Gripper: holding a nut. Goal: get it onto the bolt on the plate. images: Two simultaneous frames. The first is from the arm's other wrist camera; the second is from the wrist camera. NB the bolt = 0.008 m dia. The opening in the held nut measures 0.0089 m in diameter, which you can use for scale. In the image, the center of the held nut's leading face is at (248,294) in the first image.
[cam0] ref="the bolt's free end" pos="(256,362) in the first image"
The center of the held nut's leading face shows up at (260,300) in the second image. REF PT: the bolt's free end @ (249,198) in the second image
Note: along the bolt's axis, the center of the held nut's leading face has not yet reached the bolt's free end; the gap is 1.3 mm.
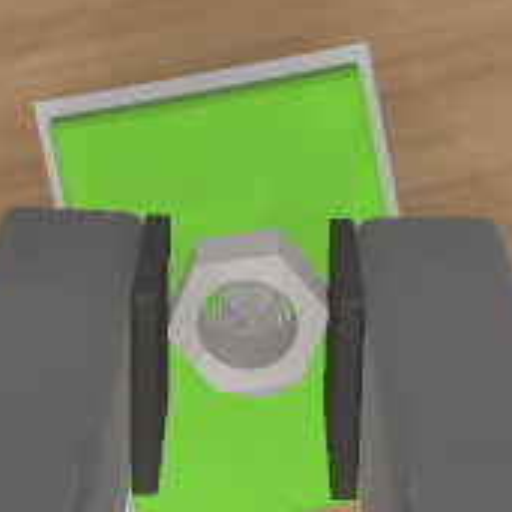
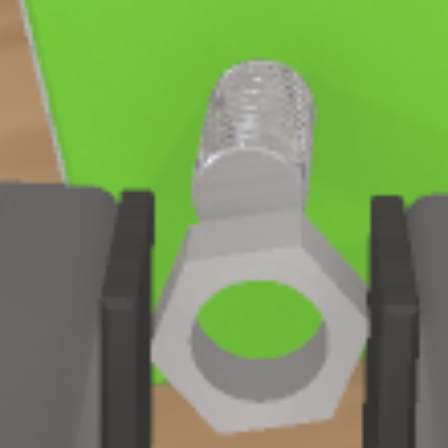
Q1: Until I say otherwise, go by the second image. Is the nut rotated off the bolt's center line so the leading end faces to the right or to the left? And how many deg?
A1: 2 degrees left
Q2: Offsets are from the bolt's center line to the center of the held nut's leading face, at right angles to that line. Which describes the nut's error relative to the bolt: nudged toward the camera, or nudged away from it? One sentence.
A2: It's nudged away from the camera.
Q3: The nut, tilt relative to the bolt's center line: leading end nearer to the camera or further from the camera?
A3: further
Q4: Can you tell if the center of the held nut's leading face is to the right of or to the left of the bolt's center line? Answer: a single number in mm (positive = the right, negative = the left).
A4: 2
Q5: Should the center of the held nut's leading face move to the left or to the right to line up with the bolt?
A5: left
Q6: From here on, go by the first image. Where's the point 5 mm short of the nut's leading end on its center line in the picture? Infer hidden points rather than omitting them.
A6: (247,316)
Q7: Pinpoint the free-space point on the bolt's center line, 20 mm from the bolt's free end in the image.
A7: (267,443)
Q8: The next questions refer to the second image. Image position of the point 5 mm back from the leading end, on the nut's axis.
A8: (259,330)
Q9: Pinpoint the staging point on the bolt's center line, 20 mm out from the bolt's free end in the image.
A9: (227,348)
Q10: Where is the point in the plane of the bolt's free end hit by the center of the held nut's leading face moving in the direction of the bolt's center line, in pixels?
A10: (261,291)
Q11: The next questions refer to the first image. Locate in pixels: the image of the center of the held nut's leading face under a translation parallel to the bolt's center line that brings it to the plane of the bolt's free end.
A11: (247,290)
